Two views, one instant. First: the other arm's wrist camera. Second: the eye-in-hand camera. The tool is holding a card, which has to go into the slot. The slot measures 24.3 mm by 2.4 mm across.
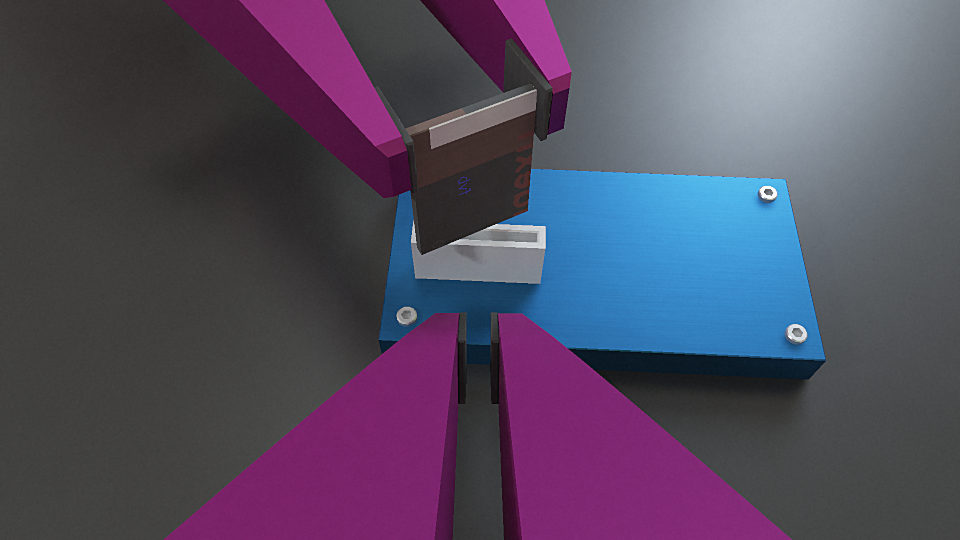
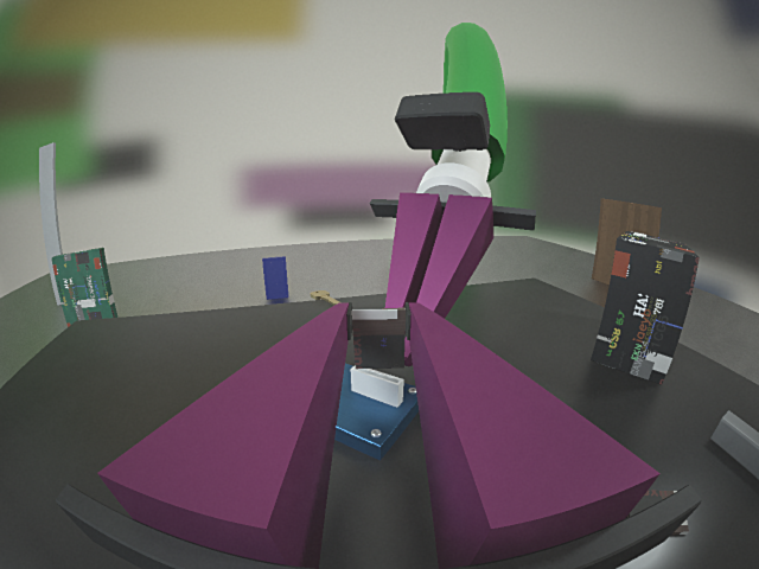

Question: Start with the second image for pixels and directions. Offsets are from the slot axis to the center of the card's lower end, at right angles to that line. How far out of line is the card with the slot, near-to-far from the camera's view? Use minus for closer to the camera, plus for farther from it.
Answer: +1 mm

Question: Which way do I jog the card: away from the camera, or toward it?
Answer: toward

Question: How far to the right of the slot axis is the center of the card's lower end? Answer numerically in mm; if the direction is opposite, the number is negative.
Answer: 2

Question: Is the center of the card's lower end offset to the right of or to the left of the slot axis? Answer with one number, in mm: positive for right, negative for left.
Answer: 2

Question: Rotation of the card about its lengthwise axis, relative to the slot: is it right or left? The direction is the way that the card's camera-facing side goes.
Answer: right

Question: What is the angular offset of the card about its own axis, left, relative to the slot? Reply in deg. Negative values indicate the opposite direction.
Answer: -31

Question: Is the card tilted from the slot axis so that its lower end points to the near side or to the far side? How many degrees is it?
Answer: far side, 3 degrees

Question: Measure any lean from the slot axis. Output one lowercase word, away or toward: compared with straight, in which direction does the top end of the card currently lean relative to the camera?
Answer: toward

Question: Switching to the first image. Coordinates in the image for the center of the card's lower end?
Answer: [473, 229]

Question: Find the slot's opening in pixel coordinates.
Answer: [478, 234]

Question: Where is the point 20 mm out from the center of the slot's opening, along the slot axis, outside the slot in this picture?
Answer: [479, 171]

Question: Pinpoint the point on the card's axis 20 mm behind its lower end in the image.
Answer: [472, 159]

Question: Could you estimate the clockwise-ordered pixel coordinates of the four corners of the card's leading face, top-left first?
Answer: [417, 248], [522, 204], [527, 211], [421, 255]

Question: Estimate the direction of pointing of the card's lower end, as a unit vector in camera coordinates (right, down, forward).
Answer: [0.00, 0.58, 0.81]

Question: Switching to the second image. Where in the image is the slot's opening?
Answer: [376, 374]

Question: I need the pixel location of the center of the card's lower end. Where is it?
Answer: [379, 367]

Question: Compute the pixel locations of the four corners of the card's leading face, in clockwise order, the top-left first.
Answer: [355, 366], [403, 365], [404, 368], [355, 368]

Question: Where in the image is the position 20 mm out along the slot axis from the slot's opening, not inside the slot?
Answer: [376, 338]

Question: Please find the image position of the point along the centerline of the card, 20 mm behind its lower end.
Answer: [379, 332]

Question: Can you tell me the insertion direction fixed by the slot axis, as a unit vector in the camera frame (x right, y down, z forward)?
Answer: [0.00, 0.95, 0.30]

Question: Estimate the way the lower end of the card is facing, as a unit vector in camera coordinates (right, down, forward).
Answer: [0.02, 0.94, 0.35]

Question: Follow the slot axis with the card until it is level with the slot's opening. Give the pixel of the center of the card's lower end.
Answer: [379, 373]

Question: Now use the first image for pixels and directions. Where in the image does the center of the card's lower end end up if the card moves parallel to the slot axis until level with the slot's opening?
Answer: [473, 239]
